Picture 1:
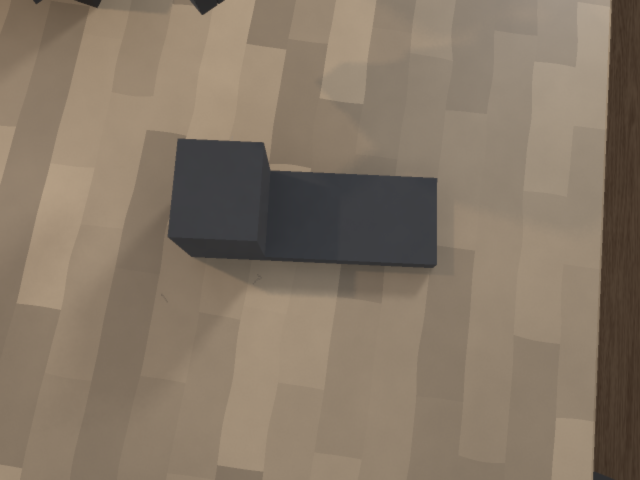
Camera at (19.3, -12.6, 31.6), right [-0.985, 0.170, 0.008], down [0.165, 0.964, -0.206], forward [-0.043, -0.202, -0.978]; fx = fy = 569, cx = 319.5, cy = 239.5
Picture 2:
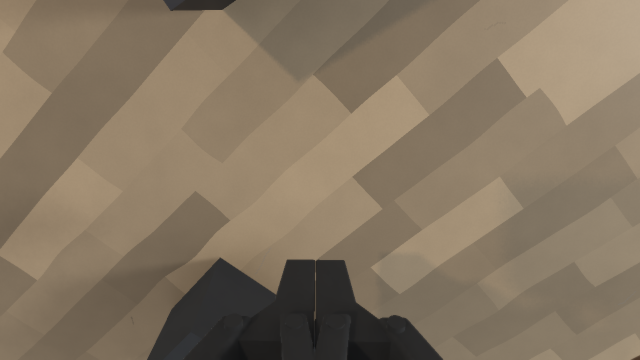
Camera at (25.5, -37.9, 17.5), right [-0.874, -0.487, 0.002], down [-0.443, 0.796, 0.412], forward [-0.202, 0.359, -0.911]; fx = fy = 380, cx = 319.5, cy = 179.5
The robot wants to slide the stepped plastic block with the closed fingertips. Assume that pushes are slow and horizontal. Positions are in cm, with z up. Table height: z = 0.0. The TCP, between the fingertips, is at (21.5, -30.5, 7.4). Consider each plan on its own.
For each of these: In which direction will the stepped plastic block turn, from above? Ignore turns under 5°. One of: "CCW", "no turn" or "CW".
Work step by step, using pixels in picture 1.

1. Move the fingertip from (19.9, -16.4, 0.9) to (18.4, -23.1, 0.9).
Center of mass: (267, 208)
Path: (293, 291) to (299, 169)
Looking along the push, its line passes 1.6 cm right of the center of mass.
Pushing on the right turns it counterclockwise.
Answer: CCW

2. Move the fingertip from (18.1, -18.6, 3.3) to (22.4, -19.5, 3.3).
Center of mass: (267, 208)
Path: (319, 236) to (232, 232)
Looking along the push, its line passes 1.7 cm left of the center of mass.
Pushing on the left turns it clockwise.
Answer: CW

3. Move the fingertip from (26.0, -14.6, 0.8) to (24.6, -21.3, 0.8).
Center of mass: (267, 208)
Path: (184, 344) to (195, 218)
Looking along the push, its line passes 4.1 cm left of the center of mass.
Pushing on the left turns it clockwise.
Answer: CW

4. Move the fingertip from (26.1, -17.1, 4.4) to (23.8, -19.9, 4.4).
Center of mass: (267, 208)
Path: (160, 288) to (199, 225)
Looking along the push, its line passes 1.9 cm left of the center of mass.
Pushing on the left turns it clockwise.
Answer: CW
